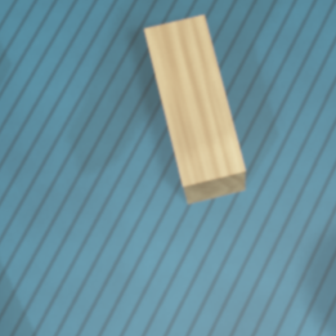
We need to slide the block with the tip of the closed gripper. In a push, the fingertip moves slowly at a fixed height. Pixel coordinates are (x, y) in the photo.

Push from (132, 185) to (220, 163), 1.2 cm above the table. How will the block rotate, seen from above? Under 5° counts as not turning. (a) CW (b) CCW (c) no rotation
b
